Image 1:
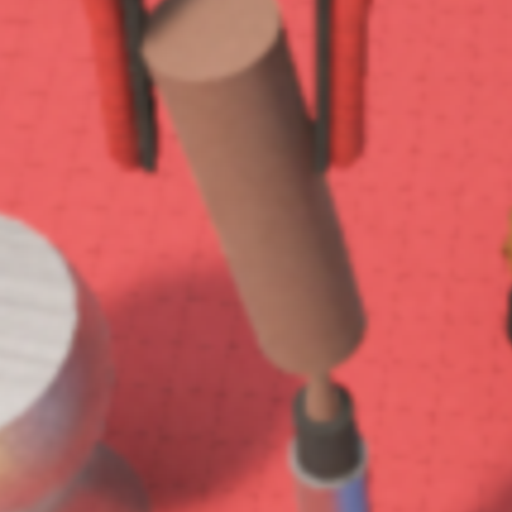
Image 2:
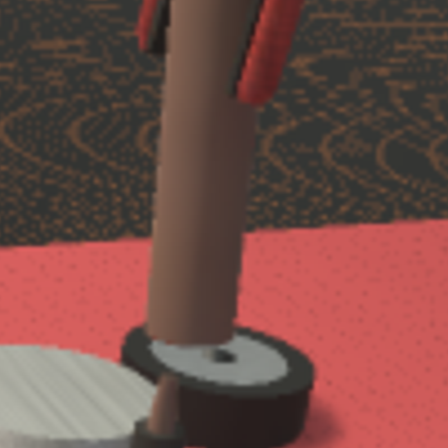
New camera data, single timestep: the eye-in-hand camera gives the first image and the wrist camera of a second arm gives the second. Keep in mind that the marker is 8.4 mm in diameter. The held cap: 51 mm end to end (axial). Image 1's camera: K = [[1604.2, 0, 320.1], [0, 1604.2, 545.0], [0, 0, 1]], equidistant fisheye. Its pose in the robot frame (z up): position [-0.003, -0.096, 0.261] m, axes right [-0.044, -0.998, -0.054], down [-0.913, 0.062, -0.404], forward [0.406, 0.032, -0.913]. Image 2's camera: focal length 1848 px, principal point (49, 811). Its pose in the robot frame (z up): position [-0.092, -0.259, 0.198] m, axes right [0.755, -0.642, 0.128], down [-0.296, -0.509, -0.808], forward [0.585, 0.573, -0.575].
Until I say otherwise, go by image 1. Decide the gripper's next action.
Tilt the held cap's top 7 deg to the right, pivoting on its leading end. Shift the held cap 2.8 mm nearer to the camera. Then push it straight on.
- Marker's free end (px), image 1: (319, 374)
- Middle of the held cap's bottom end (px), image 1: (313, 328)
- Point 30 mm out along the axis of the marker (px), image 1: (303, 222)
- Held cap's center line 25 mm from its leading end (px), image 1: (269, 199)
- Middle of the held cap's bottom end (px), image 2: (189, 335)
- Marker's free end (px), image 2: (169, 377)
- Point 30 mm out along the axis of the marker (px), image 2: (207, 160)
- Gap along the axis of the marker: 5.6 mm
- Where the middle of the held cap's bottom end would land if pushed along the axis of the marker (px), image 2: (182, 373)
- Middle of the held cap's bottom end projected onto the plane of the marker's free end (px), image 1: (316, 353)
